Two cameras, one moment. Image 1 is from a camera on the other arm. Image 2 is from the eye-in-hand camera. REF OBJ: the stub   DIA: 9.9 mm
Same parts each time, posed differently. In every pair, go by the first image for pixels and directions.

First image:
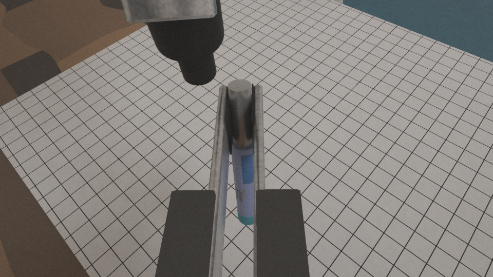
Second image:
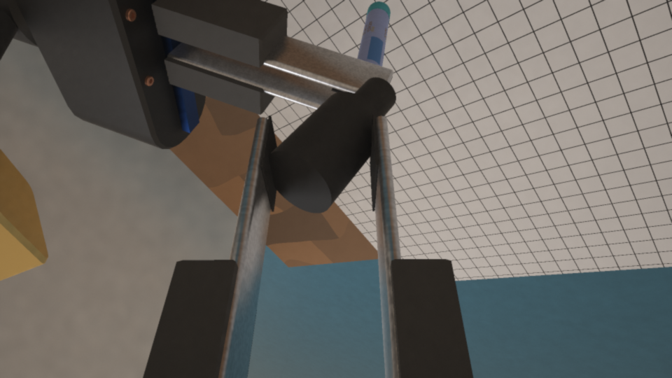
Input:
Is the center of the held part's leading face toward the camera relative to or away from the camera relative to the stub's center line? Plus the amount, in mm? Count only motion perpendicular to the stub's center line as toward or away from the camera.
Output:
away, 8.2 mm
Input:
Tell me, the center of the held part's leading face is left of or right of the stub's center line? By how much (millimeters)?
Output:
left, 15.9 mm
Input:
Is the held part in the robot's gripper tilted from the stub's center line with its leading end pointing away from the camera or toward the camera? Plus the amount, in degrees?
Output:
away, 22°
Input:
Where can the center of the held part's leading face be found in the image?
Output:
[199, 72]
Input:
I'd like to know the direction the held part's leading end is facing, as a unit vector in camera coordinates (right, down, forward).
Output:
[0.02, 0.45, 0.89]

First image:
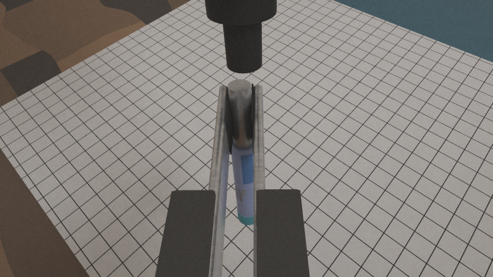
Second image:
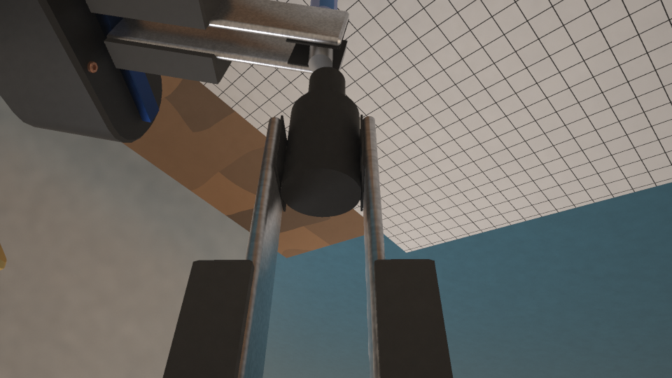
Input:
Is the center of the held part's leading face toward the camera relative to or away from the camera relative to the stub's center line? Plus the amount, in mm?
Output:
away, 2.9 mm
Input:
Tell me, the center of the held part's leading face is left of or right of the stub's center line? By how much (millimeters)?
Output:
right, 2.7 mm
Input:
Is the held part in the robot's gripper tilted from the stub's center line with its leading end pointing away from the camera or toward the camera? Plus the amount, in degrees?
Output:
away, 1°
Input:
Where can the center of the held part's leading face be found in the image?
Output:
[244, 64]
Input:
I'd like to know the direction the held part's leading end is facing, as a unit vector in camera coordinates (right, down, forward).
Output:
[0.04, 0.75, 0.66]

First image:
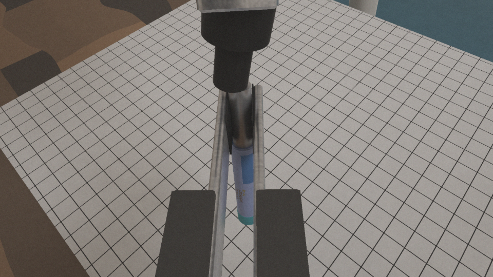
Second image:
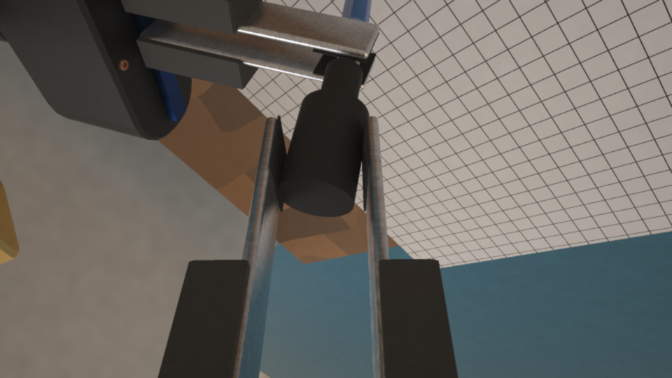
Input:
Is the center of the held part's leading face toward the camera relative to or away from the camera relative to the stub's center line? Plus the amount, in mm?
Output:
toward, 0.1 mm
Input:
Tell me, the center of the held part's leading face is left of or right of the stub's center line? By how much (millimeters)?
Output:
left, 3.6 mm
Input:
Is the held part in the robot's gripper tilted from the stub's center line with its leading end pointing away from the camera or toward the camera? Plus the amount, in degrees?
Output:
away, 4°
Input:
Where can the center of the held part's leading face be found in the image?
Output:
[230, 82]
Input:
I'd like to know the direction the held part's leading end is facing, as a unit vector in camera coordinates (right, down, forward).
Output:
[-0.14, 0.71, 0.69]

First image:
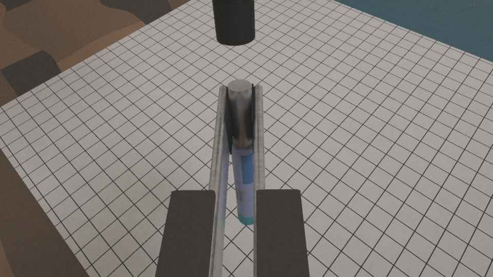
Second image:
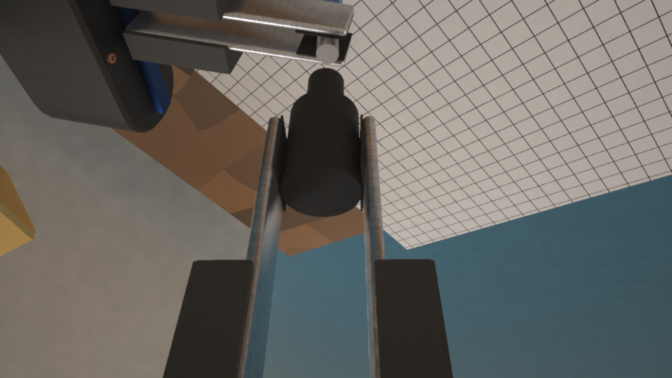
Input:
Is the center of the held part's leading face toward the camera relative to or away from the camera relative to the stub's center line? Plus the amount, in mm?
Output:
0.0 mm
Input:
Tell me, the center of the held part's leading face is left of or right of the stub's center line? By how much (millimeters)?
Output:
0.0 mm
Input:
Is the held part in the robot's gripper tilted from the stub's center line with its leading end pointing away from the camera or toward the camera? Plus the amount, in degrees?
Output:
0°
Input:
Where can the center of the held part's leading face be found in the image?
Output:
[235, 38]
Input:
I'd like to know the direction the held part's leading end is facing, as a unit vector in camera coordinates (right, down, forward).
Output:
[0.04, 0.76, 0.65]

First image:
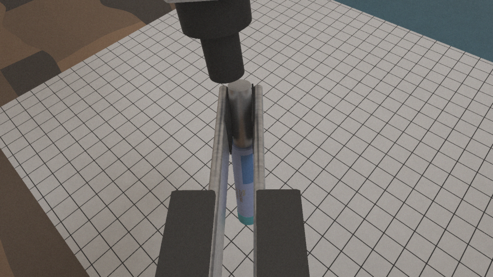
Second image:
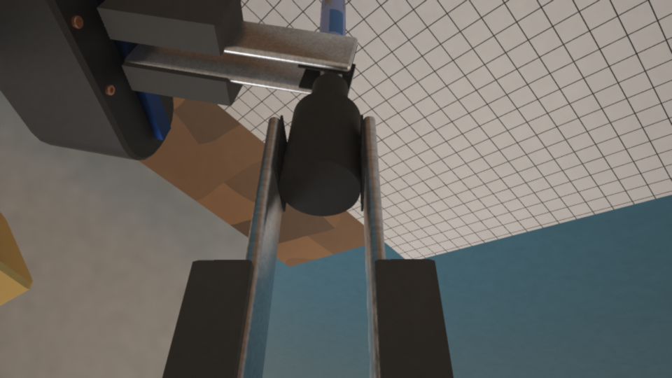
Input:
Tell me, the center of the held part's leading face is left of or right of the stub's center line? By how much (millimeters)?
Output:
left, 4.6 mm
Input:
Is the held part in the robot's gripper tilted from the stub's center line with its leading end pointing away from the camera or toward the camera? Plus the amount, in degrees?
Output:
away, 2°
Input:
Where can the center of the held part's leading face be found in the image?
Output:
[227, 74]
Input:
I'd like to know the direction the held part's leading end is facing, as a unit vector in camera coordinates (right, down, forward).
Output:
[0.12, 0.73, 0.68]
